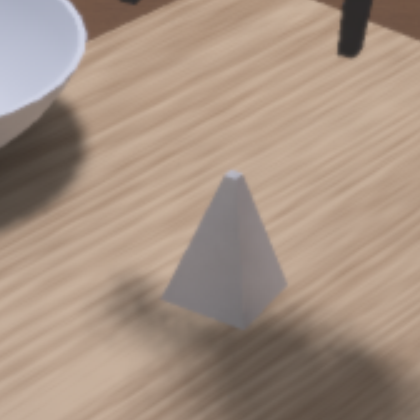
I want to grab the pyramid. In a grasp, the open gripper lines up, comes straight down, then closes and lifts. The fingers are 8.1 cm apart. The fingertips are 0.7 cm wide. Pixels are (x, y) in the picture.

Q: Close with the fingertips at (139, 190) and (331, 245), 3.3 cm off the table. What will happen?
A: It's held firmly, and lifts cleanly.
